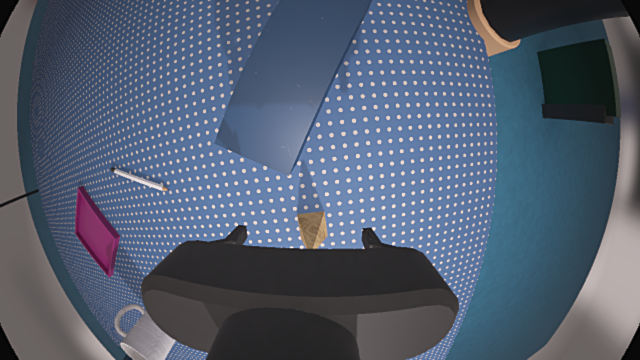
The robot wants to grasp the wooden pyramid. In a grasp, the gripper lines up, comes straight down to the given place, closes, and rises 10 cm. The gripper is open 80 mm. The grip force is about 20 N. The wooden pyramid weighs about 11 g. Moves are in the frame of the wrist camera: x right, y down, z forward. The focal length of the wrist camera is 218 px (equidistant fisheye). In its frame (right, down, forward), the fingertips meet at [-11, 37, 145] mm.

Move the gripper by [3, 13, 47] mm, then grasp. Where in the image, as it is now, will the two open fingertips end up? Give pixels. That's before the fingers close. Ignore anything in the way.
[266, 233] and [354, 234]

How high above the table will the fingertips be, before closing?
41 mm

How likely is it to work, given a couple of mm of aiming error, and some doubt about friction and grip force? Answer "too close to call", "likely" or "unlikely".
too close to call
